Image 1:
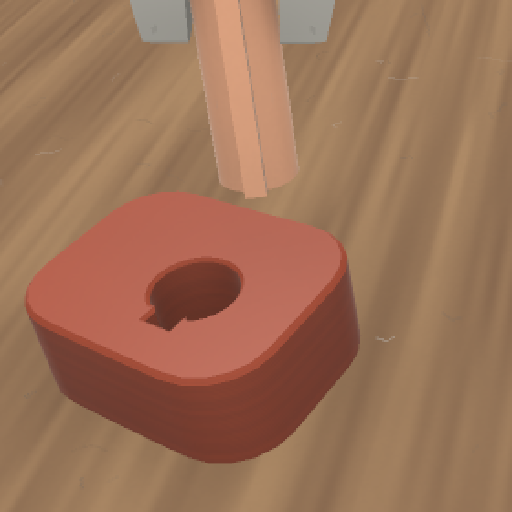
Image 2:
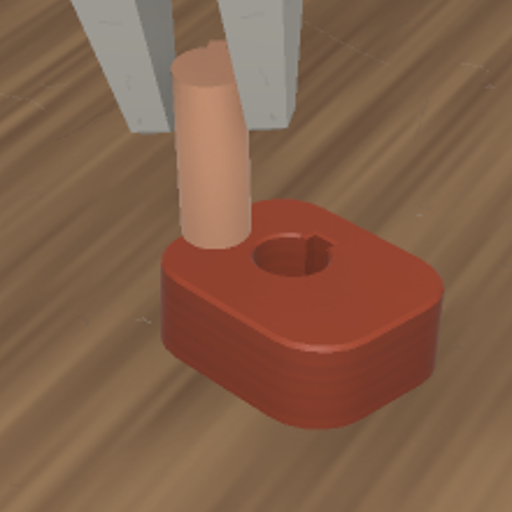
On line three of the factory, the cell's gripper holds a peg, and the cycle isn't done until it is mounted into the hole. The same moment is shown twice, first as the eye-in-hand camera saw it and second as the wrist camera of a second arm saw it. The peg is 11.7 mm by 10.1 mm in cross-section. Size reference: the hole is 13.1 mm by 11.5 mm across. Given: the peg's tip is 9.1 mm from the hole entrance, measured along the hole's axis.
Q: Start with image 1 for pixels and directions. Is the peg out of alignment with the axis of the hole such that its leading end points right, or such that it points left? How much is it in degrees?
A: Left, 3.3°

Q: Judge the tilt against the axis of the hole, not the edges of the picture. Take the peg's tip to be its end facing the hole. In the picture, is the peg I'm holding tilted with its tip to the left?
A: Yes

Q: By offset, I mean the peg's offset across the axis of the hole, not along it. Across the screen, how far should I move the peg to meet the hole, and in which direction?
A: 11.1 mm to the left

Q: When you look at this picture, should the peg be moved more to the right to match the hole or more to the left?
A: left

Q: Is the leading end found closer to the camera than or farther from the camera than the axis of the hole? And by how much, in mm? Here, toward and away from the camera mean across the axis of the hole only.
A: Farther, 8.1 mm

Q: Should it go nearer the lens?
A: Yes

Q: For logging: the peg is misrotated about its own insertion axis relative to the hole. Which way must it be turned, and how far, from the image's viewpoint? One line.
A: clockwise 34.2 degrees

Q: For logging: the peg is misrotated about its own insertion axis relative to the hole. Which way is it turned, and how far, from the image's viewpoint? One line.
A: counterclockwise 34.2 degrees

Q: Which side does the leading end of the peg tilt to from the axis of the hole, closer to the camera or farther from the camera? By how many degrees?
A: Closer, 6.0°

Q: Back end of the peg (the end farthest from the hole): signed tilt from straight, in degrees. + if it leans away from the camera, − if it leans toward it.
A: 6.0°
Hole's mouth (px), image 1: (194, 288)
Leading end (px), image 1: (258, 173)
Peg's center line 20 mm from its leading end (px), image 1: (236, 22)
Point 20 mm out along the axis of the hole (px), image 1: (157, 151)
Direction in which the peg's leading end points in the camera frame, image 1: [0.12, 0.95, 0.28]
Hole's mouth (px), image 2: (290, 254)
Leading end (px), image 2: (216, 228)
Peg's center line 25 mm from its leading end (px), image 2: (209, 78)
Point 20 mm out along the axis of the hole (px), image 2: (297, 135)
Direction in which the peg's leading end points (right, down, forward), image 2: [0.06, 0.76, 0.64]
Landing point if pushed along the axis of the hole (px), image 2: (214, 281)
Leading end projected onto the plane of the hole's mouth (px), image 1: (271, 230)

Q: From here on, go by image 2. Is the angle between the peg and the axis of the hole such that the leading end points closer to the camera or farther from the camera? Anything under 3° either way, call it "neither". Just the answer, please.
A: Farther

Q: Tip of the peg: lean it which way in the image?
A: Left

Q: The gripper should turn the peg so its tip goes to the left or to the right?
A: So the tip goes to the left.
